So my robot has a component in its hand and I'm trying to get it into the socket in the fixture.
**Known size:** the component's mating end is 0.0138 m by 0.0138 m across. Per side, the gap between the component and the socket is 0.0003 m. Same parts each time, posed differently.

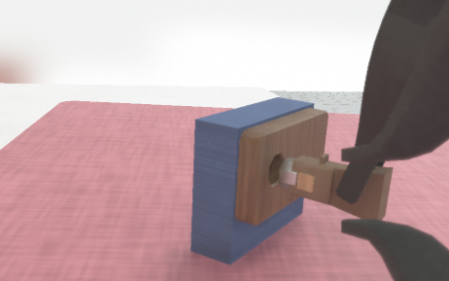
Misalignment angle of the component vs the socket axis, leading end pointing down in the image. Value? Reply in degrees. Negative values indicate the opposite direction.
0

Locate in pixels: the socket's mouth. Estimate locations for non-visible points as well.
[276, 169]

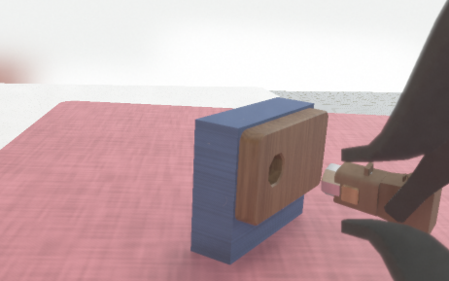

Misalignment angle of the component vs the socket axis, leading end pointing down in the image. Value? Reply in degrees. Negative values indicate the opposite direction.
-2

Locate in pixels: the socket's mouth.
[276, 169]

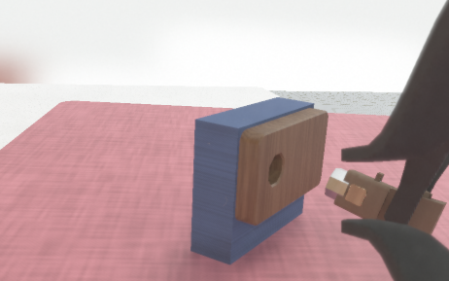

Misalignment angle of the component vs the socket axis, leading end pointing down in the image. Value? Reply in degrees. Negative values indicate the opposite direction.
-11

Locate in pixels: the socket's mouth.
[276, 169]

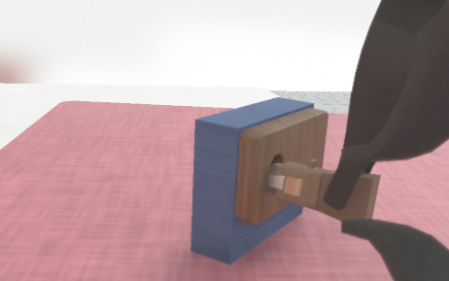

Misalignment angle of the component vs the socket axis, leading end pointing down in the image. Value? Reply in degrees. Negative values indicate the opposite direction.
0

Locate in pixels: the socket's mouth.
[276, 169]

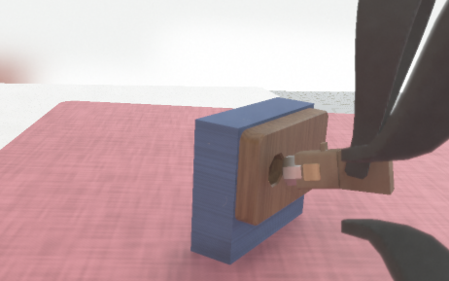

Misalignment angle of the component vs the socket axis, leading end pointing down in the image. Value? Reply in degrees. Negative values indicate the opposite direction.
15

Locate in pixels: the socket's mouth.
[276, 169]

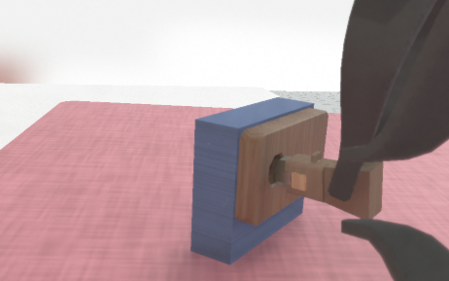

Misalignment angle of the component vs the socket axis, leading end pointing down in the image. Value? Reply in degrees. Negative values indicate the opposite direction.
1

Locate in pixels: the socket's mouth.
[276, 169]

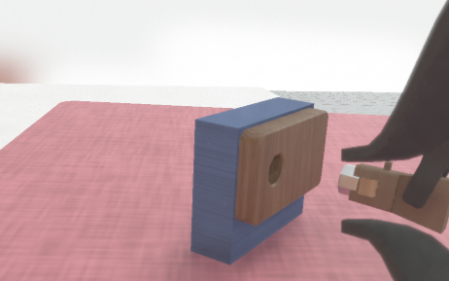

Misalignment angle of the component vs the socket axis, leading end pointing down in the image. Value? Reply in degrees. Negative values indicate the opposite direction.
-1

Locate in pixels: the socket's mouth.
[276, 169]

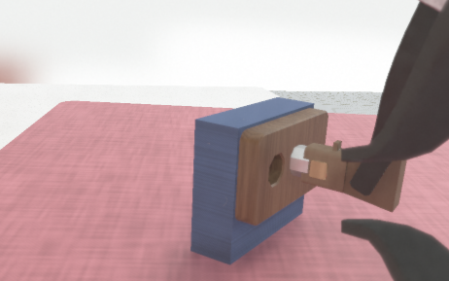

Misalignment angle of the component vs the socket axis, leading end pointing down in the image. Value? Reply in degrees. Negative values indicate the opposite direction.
0

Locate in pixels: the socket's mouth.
[276, 169]
